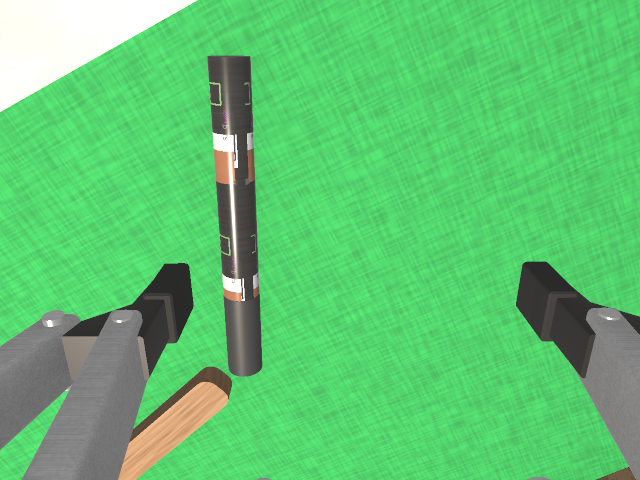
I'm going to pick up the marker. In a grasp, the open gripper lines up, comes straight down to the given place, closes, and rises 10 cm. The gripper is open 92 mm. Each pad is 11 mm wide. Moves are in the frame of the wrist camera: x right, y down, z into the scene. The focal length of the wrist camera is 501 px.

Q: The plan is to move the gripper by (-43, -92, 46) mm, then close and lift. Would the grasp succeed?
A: No.
